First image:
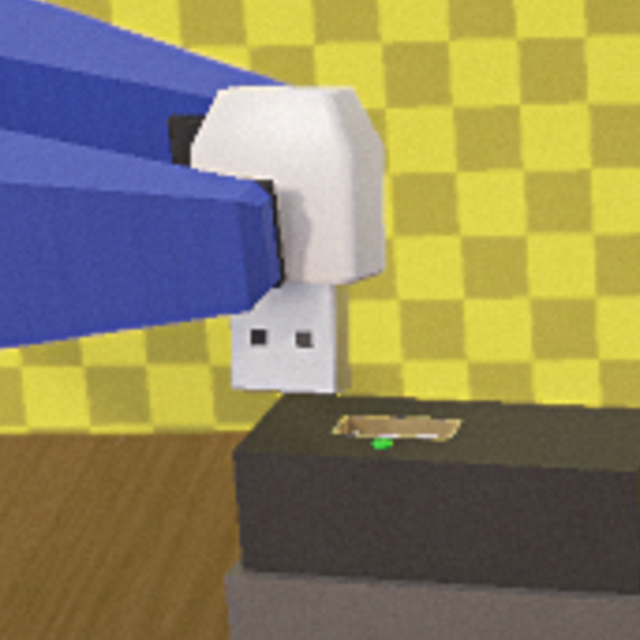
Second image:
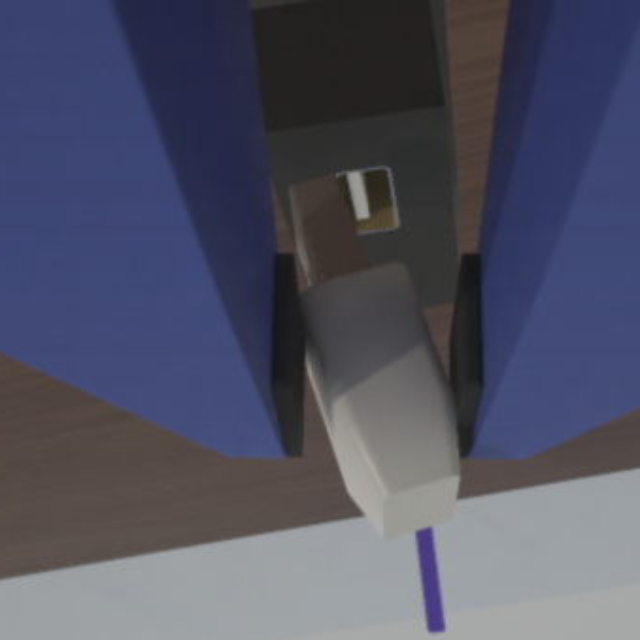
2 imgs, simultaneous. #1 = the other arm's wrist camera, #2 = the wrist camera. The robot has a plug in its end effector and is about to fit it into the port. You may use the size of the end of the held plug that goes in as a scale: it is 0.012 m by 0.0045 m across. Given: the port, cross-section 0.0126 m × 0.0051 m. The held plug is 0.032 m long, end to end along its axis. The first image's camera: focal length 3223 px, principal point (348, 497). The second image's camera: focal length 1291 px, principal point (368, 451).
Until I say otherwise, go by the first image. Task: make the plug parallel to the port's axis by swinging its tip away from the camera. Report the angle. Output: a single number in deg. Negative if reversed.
11.3

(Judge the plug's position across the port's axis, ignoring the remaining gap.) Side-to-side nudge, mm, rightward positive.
10.9 mm

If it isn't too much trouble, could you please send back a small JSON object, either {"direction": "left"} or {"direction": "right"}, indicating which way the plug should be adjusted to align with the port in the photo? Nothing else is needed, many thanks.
{"direction": "right"}

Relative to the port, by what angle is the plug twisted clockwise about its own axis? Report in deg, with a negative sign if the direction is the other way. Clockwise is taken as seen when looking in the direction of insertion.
5.6

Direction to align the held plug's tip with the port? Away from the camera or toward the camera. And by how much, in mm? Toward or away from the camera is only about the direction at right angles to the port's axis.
Away, 1.4 mm

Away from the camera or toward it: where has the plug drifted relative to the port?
Toward it

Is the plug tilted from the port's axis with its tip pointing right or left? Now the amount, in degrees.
Left, 3.2°

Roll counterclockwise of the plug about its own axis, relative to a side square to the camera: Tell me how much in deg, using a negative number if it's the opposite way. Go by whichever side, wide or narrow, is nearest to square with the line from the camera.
-24.3

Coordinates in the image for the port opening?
(397, 427)

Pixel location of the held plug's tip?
(291, 389)

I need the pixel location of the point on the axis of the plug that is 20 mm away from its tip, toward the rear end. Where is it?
(288, 200)

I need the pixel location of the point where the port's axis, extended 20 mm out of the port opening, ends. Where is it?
(385, 249)

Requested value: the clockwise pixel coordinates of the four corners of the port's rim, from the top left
(347, 415), (460, 421), (447, 438), (333, 433)

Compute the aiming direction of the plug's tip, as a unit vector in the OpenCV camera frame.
[0.02, 0.98, 0.19]

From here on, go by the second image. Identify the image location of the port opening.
(367, 202)

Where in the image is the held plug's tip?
(314, 210)

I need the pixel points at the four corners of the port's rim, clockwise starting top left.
(335, 174), (386, 167), (397, 226), (350, 233)

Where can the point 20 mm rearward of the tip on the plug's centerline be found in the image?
(379, 393)

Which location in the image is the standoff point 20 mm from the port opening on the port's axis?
(389, 378)

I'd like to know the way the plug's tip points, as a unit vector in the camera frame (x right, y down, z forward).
[-0.31, -0.89, 0.33]

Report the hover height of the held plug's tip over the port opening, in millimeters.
5.7 mm

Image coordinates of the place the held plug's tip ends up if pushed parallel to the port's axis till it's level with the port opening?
(309, 159)

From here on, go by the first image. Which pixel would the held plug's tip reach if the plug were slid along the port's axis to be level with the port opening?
(295, 439)

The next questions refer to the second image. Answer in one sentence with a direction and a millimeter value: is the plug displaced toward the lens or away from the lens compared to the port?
It is displaced 9.5 mm toward the lens.

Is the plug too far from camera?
No
